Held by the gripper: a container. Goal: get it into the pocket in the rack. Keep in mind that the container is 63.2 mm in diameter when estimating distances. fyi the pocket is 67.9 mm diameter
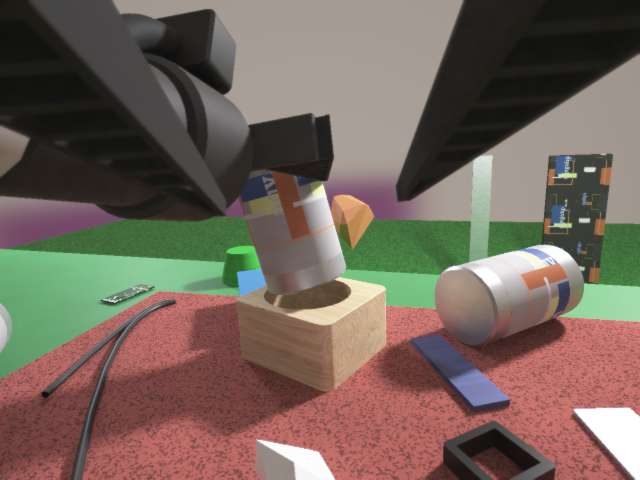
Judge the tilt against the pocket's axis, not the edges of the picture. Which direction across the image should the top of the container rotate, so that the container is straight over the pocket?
Right

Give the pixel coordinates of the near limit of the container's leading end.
[307, 290]

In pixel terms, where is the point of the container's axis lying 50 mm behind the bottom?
[289, 218]

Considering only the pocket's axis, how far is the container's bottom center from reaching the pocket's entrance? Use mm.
8.9 mm

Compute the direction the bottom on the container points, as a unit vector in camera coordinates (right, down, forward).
[0.28, 0.95, 0.16]

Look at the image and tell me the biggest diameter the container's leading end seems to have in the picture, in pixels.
76 px

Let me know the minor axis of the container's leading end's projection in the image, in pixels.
19 px

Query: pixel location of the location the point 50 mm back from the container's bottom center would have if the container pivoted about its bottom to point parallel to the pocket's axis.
[304, 216]

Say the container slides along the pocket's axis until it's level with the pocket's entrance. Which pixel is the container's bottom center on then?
[308, 290]

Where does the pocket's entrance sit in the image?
[307, 292]

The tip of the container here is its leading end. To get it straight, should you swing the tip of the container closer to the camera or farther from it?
farther

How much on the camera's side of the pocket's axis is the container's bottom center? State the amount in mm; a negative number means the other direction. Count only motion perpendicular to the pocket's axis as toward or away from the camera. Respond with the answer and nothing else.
-3.0

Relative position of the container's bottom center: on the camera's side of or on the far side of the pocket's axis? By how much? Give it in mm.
Far side, 3.0 mm

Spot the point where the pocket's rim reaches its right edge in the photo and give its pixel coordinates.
[351, 289]

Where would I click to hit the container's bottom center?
[307, 279]
